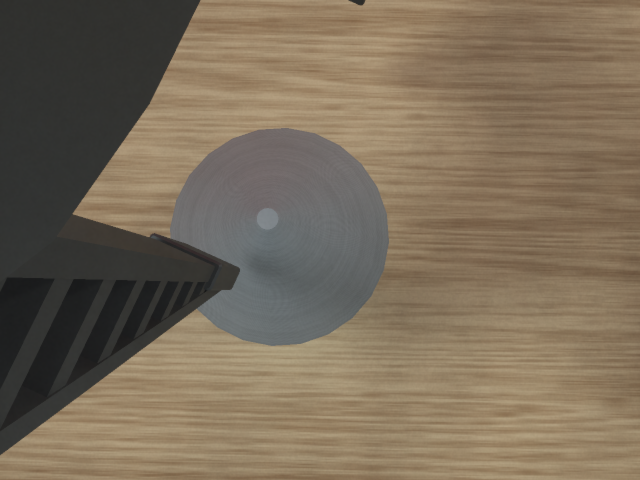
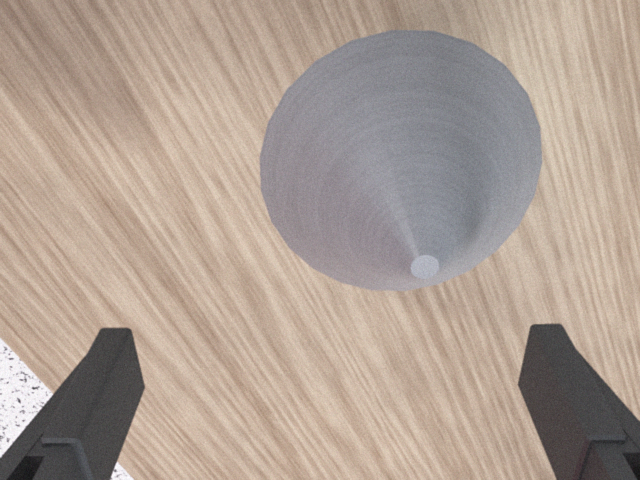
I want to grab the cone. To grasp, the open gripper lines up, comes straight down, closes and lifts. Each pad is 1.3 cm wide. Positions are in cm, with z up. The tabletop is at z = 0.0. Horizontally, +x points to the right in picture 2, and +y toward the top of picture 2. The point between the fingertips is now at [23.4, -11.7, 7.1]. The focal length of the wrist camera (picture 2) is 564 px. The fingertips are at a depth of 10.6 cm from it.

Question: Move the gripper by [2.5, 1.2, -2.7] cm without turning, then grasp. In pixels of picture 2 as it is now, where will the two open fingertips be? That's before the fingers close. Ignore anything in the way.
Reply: [281, 235] and [611, 231]

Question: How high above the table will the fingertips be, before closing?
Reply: 4.4 cm

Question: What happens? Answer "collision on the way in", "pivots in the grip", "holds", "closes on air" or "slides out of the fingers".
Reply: slides out of the fingers

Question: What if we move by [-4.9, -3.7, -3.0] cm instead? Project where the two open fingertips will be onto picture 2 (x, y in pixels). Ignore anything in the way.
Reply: [11, 386] and [279, 384]

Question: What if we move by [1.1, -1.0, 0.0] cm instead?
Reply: [201, 398] and [567, 395]

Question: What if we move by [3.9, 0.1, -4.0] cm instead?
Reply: [340, 246] and [632, 243]
